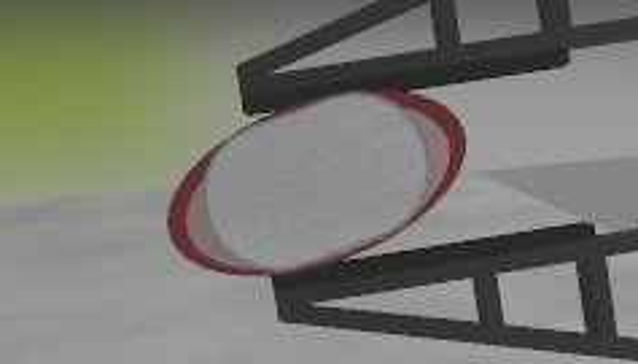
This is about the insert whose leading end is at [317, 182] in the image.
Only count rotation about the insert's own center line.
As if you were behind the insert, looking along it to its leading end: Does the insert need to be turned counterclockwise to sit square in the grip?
Yes
